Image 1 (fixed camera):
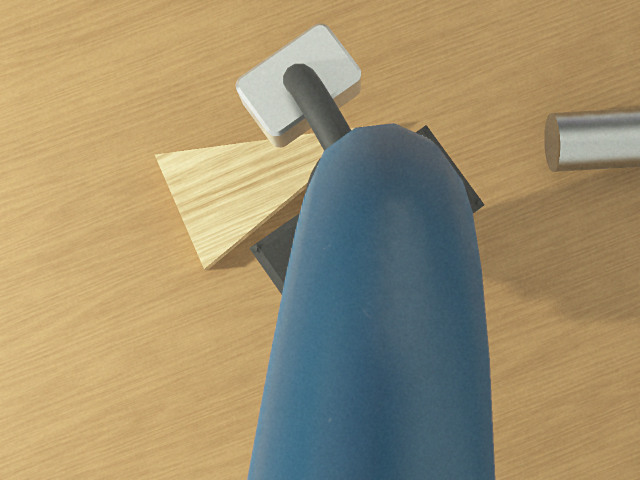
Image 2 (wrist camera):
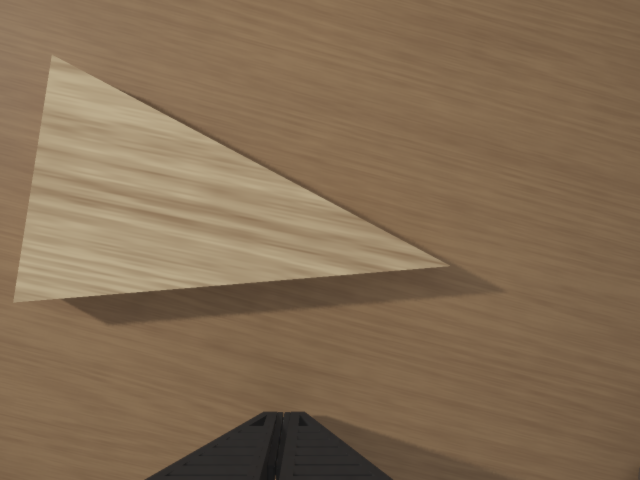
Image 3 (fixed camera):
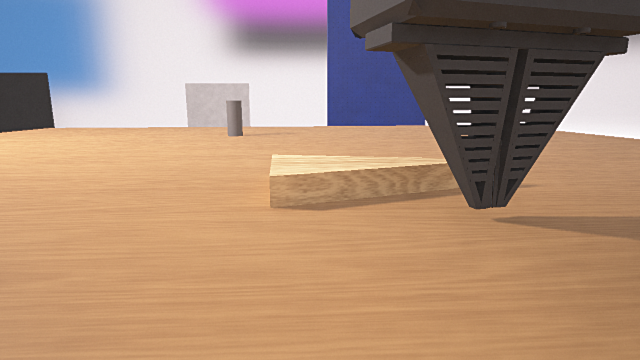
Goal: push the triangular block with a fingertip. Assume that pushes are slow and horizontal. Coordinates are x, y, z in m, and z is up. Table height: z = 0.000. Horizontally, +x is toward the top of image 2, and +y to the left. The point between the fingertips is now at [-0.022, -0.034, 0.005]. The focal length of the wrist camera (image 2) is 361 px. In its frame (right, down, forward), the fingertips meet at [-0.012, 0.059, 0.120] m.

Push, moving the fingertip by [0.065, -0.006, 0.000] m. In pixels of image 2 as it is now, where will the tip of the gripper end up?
[302, 223]

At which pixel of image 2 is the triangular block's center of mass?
[183, 210]

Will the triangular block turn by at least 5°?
Yes

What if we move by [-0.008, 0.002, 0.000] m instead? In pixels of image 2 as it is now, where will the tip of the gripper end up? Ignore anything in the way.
[279, 442]
